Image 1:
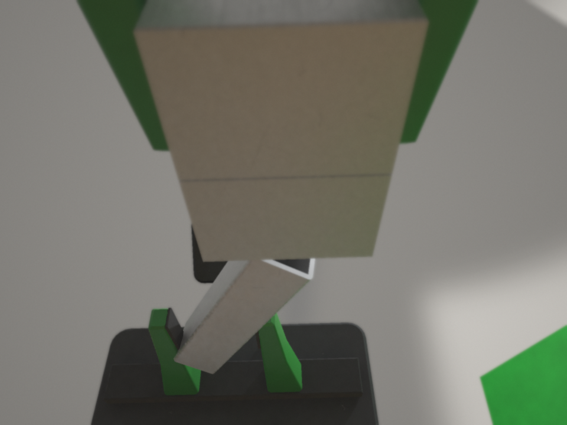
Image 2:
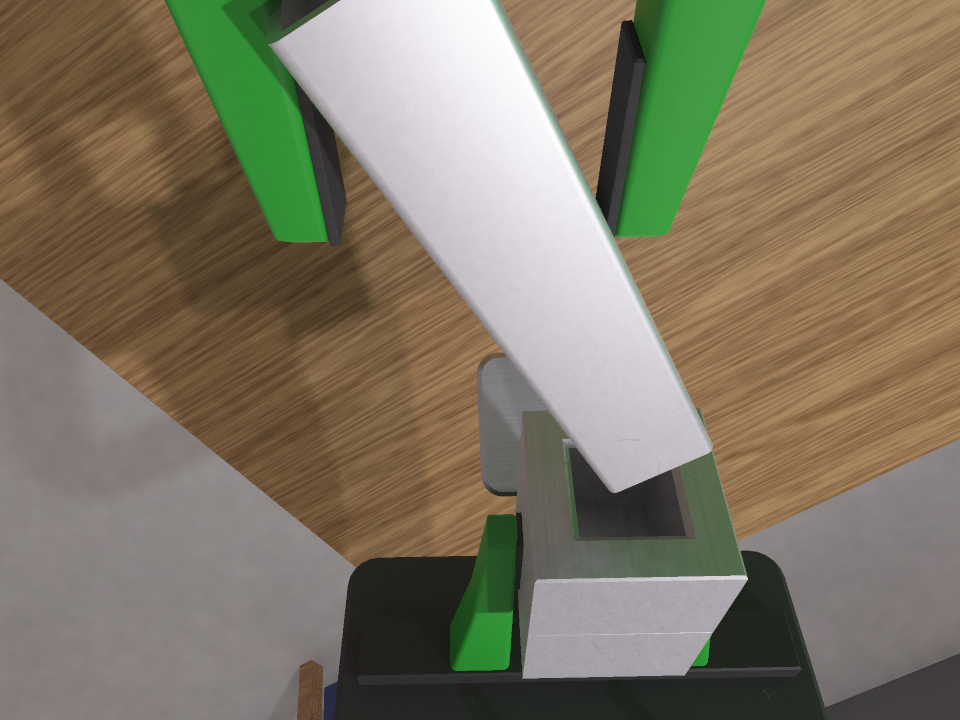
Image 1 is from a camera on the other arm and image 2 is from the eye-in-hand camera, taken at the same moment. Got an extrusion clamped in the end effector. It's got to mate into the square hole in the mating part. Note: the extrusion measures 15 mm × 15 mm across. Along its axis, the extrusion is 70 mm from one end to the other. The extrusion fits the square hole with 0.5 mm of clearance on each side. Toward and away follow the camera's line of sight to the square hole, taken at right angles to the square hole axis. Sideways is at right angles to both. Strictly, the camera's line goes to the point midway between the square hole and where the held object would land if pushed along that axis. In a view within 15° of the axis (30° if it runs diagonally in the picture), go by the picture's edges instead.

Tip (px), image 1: [287, 242]
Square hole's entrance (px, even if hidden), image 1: [285, 198]
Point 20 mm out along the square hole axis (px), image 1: [287, 253]
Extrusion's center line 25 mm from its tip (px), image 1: [247, 289]
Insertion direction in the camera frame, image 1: [-0.02, -0.65, -0.76]
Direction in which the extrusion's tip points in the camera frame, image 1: [0.43, -0.57, -0.70]
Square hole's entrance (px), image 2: [625, 486]
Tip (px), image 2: [643, 429]
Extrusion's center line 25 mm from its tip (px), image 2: [579, 323]
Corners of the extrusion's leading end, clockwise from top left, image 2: [579, 410], [673, 367], [715, 450], [610, 495]
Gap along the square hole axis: 15.6 mm
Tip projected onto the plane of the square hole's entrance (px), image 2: [626, 487]
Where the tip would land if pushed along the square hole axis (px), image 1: [286, 197]

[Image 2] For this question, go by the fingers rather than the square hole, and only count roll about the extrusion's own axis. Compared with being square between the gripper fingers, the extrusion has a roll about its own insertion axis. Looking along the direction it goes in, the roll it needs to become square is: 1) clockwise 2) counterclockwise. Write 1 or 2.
1

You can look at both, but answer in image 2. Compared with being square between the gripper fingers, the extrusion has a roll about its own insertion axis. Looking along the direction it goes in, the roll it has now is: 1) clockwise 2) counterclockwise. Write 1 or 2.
2

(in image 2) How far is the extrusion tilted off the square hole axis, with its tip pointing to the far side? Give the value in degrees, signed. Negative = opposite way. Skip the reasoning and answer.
12

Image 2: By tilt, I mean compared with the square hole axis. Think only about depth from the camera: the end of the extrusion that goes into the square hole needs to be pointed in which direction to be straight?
Toward the camera

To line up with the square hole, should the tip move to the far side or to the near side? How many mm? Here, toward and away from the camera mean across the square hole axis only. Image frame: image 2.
Far side, 0.1 mm

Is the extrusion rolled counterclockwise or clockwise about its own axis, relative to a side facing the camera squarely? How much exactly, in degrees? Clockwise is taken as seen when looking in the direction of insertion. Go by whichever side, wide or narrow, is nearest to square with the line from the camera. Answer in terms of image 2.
Clockwise, 6 deg

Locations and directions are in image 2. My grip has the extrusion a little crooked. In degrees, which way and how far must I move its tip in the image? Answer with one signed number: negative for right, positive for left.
24°

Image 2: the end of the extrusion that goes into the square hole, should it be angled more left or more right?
left

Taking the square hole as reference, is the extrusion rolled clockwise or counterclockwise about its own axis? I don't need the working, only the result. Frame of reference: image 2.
Counterclockwise

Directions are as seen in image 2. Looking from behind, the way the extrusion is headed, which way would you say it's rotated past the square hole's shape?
Counterclockwise.
